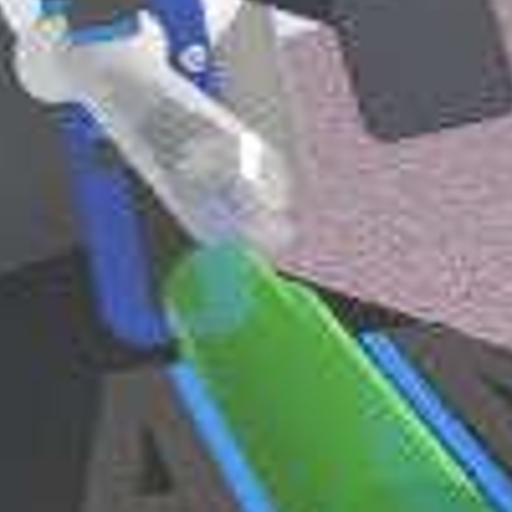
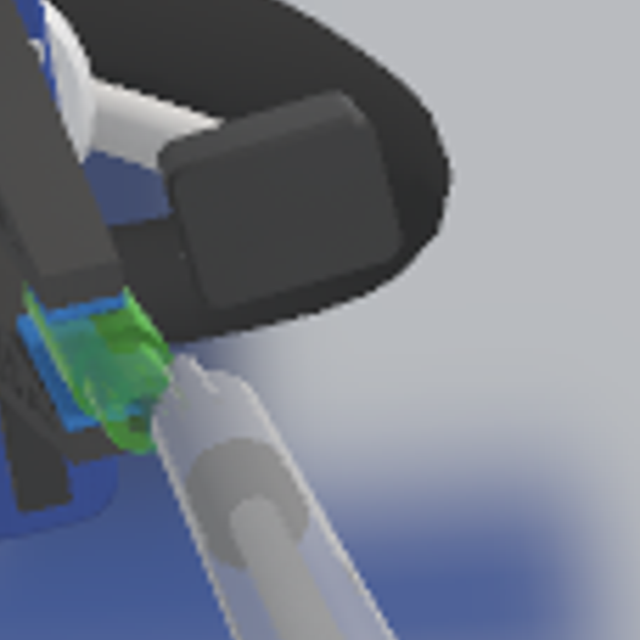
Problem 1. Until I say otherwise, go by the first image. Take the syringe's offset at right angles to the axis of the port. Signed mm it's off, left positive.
-4.8 mm

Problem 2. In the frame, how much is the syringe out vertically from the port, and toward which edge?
4.8 mm, toward the top edge

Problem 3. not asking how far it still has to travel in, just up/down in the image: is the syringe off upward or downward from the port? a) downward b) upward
b

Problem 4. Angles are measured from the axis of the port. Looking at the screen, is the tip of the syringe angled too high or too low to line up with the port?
Too high
